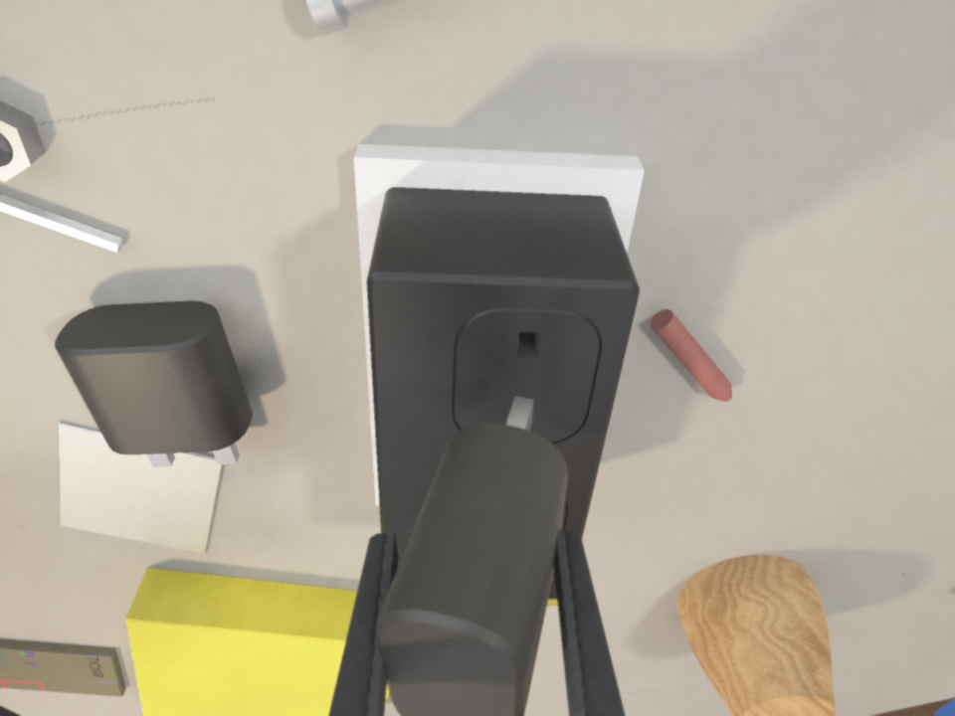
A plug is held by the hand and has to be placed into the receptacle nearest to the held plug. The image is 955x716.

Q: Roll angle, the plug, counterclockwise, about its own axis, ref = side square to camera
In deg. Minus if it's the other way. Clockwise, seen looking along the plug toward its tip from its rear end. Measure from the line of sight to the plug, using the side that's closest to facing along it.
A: 9

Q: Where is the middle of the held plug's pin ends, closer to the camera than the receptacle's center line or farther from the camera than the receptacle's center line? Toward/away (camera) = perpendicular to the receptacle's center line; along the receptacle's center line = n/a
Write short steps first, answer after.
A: Tip at (522, 441), receptacle at (524, 382)
Gap along the axis ≈ 12.2 mm
Pushed straight in, it lands at (519, 404)
Its miss has a component of 22.1 px farther from the camera
Scale that way ≈ 3.16 px/mm
Offset = 22.1 / 3.16 = 7.0 mm
Answer: farther

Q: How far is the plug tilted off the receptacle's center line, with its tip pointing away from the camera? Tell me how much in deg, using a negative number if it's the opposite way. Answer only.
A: -1

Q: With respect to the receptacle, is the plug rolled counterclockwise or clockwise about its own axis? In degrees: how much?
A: 3° counterclockwise

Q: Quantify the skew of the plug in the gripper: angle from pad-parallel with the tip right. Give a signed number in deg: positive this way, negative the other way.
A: 15

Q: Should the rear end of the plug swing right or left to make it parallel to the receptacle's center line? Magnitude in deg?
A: 16° right

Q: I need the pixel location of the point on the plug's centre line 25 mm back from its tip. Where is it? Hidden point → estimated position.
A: (496, 531)

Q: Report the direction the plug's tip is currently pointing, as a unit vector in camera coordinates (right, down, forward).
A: [0.26, -0.64, 0.73]

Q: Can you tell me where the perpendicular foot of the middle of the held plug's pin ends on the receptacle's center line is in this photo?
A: (527, 418)
